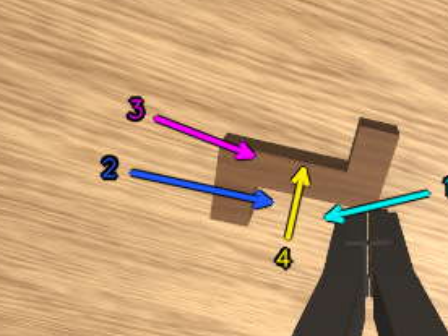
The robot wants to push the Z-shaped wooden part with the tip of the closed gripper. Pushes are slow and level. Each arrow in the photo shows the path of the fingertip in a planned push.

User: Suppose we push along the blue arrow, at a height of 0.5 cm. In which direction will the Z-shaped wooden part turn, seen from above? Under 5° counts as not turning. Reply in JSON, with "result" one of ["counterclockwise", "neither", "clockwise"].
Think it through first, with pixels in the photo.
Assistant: The push goes from (132, 172) to (269, 202).
In the photo, it goes mostly right.
The center of mass is at (302, 173).
The push's line passes below the center of mass.
Pushing right, below the center of mass, turns it counterclockwise.
Answer: {"result": "counterclockwise"}
